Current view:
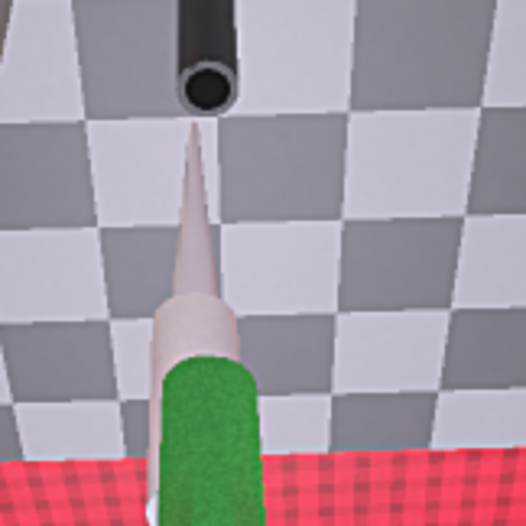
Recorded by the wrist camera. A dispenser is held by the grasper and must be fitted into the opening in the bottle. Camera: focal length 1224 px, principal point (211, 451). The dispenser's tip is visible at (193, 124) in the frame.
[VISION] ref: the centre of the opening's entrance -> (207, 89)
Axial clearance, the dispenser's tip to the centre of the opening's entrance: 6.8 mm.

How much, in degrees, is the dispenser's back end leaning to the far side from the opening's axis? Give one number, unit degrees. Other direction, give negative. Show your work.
If it were straight, the dispenser would be seen about 32° from end-on
It's seen about 32° from end-on
Its back end leans 32 - 32 = 0°
Final answer: 0
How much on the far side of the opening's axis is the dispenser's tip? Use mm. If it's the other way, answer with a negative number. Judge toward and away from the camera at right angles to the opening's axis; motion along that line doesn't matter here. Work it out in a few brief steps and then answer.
Tip at (193, 124), opening at (207, 89)
Gap along the axis ≈ 6.8 mm
Pushed straight in, it lands at (193, 102)
Its miss has a component of 12.2 px to the far side
Scale that way ≈ 5.37 px/mm
Offset = 12.2 / 5.37 = 2.3 mm
Final answer: 2.3
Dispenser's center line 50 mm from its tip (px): (194, 329)
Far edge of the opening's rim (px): (207, 110)
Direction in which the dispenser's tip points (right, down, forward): [-0.01, -0.73, 0.68]
